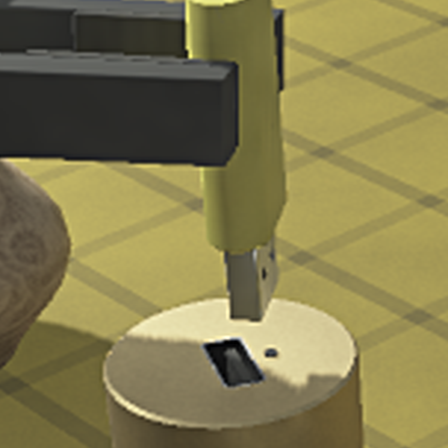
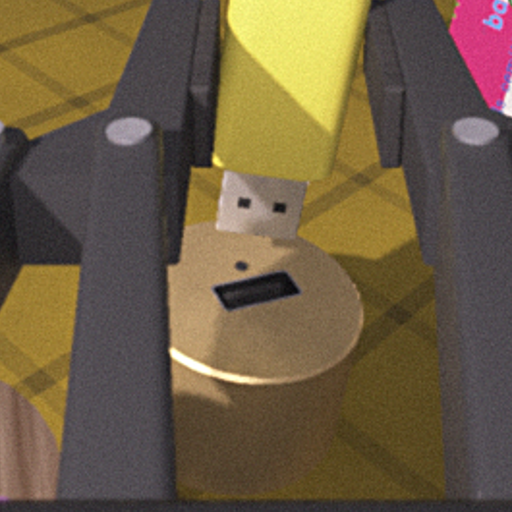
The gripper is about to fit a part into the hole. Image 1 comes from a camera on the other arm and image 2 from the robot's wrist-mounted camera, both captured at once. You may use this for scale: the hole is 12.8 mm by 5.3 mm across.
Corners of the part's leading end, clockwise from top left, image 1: (247, 278), (279, 280), (262, 322), (229, 321)
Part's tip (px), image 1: (254, 300)
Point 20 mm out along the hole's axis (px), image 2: (278, 182)
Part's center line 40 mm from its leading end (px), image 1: (230, 24)
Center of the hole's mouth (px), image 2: (256, 290)
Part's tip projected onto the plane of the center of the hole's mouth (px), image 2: (247, 273)
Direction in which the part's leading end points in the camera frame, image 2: [-0.16, 0.89, 0.42]
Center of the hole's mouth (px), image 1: (233, 362)
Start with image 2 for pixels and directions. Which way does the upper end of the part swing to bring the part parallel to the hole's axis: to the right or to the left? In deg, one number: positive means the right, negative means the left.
0
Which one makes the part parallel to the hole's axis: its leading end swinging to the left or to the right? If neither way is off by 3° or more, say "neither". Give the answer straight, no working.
neither
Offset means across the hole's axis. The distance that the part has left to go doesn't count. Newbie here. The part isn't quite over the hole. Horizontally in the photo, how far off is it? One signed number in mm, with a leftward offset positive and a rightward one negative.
+2 mm
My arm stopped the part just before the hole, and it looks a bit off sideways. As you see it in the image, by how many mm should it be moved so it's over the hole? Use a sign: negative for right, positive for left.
-2 mm
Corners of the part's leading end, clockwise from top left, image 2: (217, 212), (294, 223), (295, 241), (216, 230)
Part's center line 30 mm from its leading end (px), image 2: (290, 54)
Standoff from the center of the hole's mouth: 9 mm
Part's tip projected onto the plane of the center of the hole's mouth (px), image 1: (259, 357)
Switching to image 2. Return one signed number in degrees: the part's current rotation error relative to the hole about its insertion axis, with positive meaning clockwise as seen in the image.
28
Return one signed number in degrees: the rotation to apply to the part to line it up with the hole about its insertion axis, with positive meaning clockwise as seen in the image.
-28
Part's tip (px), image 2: (256, 227)
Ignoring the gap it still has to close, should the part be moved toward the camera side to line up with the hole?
Yes
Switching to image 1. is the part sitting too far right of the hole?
yes
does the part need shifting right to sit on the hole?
no
